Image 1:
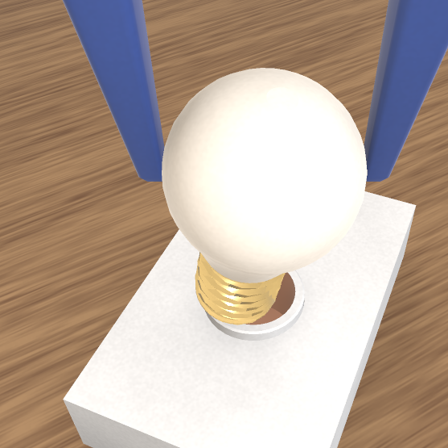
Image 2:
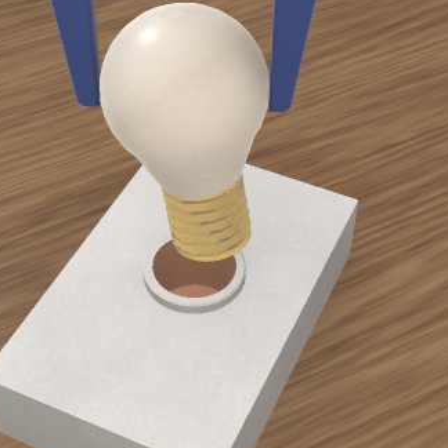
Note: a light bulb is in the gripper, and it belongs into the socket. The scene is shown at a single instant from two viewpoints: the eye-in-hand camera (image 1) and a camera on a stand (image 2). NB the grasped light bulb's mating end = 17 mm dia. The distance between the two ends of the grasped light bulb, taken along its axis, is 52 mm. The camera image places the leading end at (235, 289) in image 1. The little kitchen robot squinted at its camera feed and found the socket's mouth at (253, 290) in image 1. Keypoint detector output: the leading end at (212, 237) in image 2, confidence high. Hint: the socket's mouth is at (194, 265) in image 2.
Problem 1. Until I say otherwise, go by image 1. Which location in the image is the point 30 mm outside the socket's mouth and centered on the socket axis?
(251, 186)

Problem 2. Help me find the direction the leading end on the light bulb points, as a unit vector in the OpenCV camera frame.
[-0.15, 0.57, 0.81]

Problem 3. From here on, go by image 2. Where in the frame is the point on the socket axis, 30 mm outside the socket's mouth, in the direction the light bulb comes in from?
(194, 161)

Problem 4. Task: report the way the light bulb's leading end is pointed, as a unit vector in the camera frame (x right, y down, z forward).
[0.13, 0.80, 0.59]

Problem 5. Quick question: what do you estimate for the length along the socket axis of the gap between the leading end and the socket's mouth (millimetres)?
5.0 mm

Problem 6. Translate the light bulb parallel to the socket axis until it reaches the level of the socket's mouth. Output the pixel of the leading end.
(212, 253)

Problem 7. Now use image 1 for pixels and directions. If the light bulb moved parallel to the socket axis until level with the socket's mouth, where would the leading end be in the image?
(236, 303)

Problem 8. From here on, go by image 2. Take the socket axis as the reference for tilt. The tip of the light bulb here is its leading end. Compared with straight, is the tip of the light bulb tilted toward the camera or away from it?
The tip is tilted 8.2° toward the camera.

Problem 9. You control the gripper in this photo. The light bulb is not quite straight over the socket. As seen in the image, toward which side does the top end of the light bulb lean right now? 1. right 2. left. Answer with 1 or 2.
2

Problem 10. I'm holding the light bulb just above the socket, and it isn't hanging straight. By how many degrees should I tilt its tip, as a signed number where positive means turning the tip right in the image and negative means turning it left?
-8.8°

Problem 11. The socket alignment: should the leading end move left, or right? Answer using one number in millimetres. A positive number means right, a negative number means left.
-3.8

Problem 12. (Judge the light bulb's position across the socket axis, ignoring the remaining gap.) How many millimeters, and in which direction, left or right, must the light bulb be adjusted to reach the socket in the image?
3.8 mm, left

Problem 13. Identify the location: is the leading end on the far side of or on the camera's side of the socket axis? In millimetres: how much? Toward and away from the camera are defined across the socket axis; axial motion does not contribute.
far side, 3.4 mm

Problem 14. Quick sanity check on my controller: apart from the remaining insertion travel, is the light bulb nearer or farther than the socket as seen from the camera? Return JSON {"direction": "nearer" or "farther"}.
{"direction": "farther"}
